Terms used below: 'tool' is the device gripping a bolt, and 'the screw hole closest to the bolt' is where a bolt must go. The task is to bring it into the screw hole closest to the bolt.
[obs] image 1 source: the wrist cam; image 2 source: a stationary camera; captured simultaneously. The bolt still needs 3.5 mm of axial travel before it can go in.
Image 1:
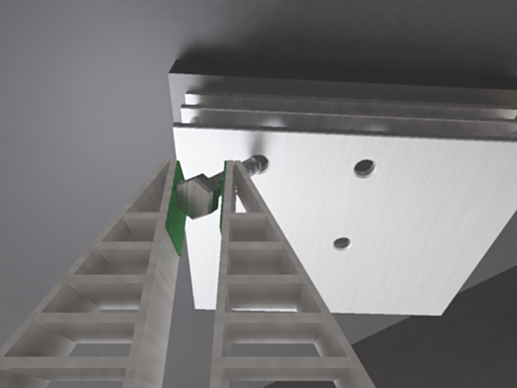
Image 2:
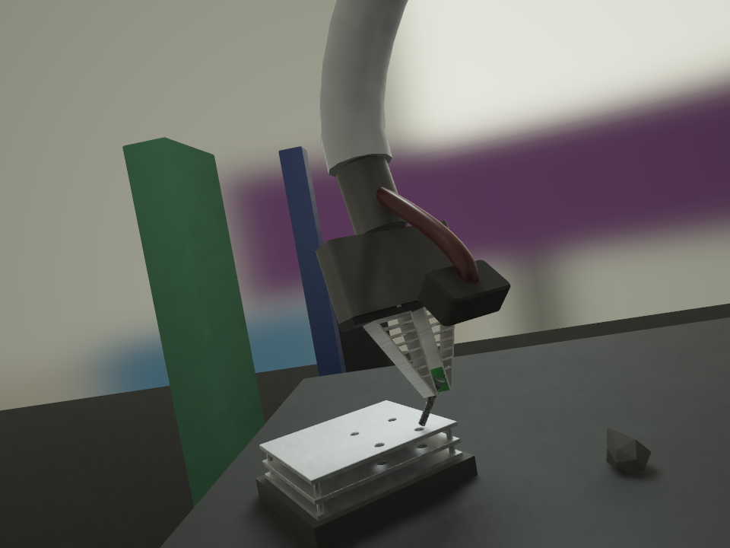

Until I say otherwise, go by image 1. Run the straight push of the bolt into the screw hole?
Not yet. Tilt the bolt's rear end 19 degrees right and 23 degrees to the far side, pivoting on its leading end. Move the bolt 1.9 mm right and 1.8 mm to the far side. Then slide it straight in.
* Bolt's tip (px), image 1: x=252, y=166
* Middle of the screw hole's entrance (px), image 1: x=258, y=164
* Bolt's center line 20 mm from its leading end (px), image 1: x=228, y=179
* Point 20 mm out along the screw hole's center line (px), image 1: x=258, y=202
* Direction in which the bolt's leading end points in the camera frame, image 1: [0.32, -0.26, 0.91]
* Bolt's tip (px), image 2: x=421, y=424
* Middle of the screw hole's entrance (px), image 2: x=419, y=429
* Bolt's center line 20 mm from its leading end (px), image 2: x=430, y=402
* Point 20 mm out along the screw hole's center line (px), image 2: x=414, y=404
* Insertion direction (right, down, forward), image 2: [0.17, 0.98, 0.06]
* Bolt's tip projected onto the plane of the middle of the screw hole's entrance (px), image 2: x=422, y=428
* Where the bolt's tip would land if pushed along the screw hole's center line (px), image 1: x=252, y=160
